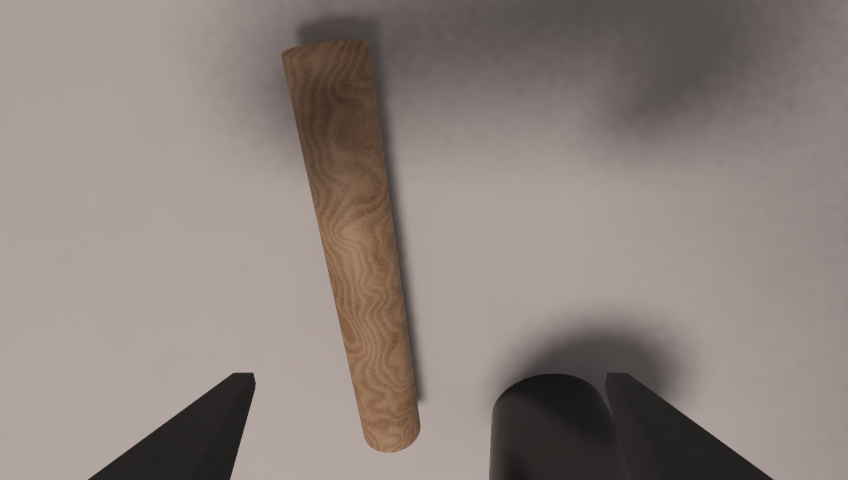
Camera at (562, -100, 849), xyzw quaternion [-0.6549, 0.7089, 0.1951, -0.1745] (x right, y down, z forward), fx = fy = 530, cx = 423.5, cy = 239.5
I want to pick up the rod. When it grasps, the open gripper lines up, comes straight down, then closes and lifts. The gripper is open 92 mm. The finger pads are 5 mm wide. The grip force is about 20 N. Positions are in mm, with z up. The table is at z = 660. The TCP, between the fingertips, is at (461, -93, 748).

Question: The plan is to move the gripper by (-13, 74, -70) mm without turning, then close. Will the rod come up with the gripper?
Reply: No.

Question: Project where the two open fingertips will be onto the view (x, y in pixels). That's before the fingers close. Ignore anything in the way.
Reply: (129, 282) and (361, 282)

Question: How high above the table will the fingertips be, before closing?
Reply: 18 mm

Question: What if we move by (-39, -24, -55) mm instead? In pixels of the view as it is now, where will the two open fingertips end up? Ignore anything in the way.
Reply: (380, 344) and (620, 344)

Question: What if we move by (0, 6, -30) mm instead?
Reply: (261, 308) and (557, 308)

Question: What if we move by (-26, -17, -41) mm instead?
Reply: (351, 345) and (613, 345)

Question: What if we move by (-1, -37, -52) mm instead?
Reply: (402, 265) and (671, 264)
